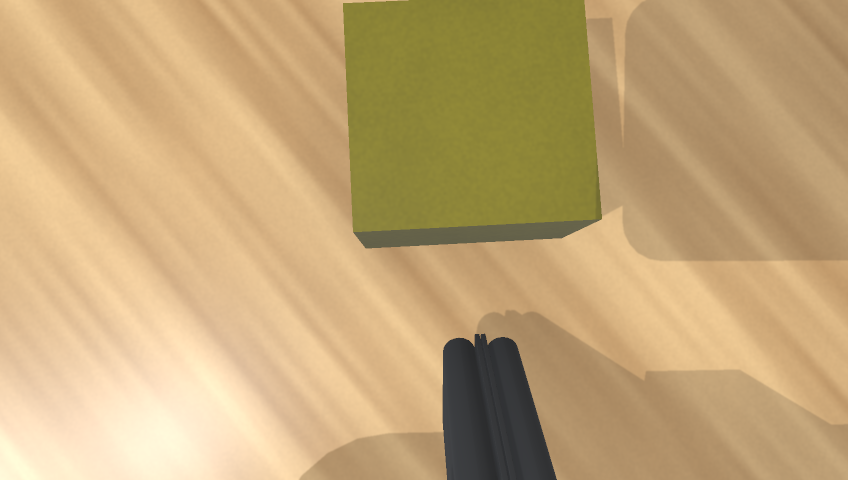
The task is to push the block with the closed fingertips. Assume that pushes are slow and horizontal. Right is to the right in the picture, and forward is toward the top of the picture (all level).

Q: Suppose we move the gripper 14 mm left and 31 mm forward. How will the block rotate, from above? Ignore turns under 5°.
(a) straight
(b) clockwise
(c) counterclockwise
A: b

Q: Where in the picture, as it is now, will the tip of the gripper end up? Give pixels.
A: (392, 184)
